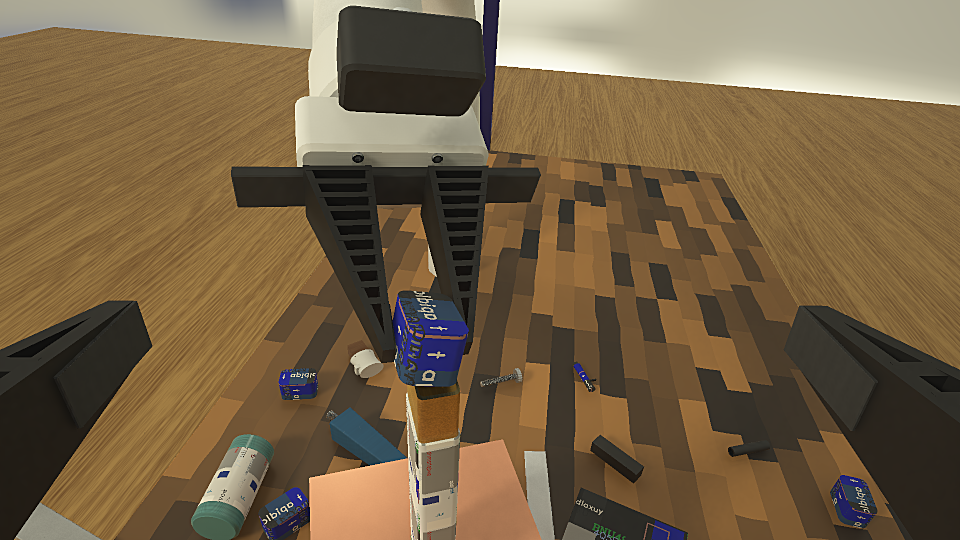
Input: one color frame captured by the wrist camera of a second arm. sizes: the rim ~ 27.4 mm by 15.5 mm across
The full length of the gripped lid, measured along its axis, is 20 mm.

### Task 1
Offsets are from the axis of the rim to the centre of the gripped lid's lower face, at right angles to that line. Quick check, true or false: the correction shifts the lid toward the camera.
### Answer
False
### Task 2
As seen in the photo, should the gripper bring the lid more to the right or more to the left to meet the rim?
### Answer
It should bring it more to the right.
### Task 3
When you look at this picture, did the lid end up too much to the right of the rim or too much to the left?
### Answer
left
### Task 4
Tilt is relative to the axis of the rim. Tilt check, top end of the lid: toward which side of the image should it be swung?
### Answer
Left
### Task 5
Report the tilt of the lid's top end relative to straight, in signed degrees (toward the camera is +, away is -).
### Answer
-12.5°
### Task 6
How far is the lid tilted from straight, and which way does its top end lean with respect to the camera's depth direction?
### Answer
12.5 degrees, top end away from the camera
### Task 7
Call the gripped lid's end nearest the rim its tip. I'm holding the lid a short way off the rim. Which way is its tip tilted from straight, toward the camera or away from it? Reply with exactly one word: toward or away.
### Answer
toward
